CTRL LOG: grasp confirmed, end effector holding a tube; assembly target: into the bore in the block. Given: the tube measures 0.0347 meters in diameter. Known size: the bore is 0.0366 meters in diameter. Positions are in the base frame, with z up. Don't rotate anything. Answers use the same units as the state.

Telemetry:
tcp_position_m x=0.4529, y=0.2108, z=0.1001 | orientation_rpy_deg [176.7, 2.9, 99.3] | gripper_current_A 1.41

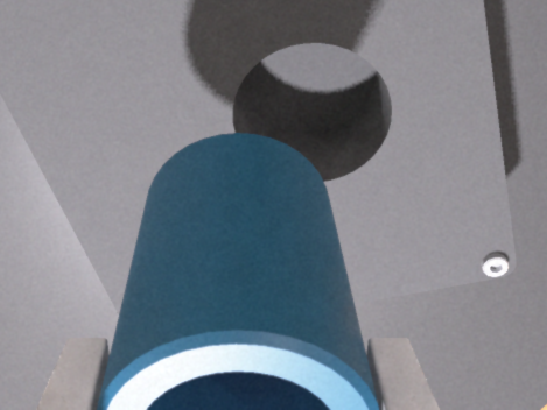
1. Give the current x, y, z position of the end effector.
x=0.4529, y=0.2108, z=0.1001

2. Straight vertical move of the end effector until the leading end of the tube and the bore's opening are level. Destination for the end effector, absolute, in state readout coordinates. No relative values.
x=0.4529, y=0.2108, z=0.0658

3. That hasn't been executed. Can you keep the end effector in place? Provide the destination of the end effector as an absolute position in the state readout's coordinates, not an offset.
x=0.4529, y=0.2108, z=0.1001
